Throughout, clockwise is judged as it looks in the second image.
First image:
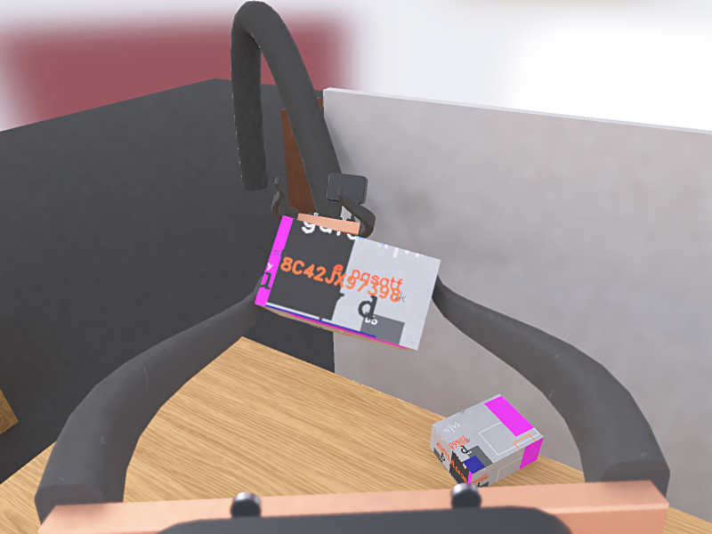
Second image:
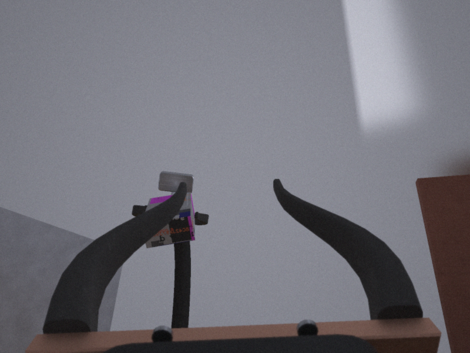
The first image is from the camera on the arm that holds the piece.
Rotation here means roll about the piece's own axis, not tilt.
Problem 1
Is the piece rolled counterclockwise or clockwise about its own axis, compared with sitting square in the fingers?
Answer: counterclockwise
